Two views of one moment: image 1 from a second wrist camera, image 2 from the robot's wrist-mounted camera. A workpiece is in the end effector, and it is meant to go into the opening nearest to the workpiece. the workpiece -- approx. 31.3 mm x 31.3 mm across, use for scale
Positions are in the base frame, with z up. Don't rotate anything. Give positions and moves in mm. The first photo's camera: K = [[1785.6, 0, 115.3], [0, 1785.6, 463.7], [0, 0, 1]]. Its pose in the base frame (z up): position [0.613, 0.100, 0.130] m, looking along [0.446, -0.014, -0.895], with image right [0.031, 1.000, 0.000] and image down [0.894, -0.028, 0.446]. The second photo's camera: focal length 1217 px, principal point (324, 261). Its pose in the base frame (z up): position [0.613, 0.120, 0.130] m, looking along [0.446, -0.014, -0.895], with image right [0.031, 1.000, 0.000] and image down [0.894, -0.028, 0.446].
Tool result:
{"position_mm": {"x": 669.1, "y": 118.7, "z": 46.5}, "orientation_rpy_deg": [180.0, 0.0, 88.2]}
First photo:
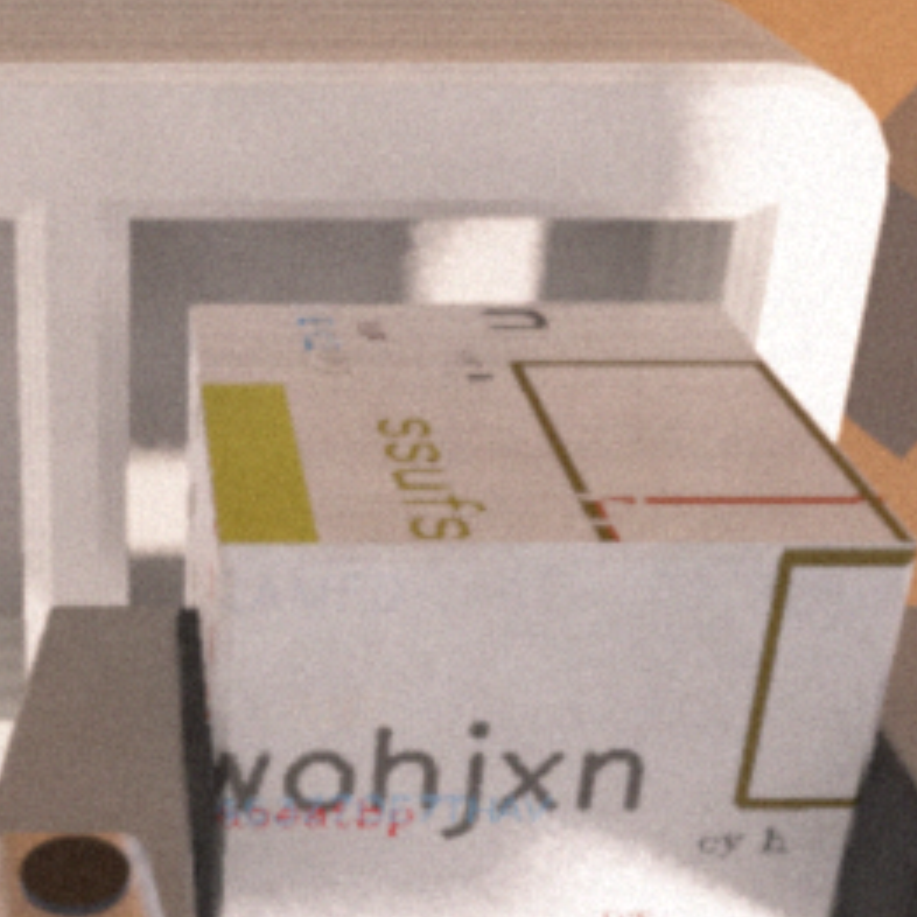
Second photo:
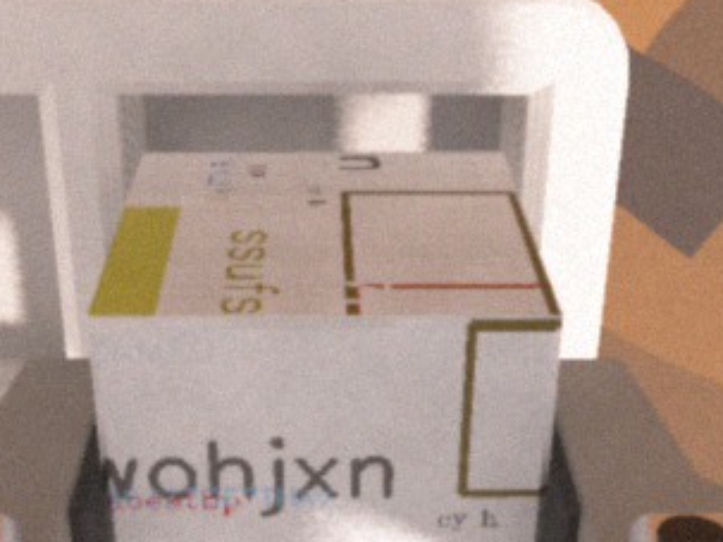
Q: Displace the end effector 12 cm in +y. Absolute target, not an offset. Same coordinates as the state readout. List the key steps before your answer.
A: Now at {"x": 669.1, "y": 118.7, "z": 46.5}
Move by {"x": 0.0, "y": 120.0, "z": 0.0}
x: 669.1 + 0.0 = 669.1
y: 118.7 + 120.0 = 238.7
z: 46.5 + 0.0 = 46.5
=> {"x": 669.1, "y": 238.7, "z": 46.5}
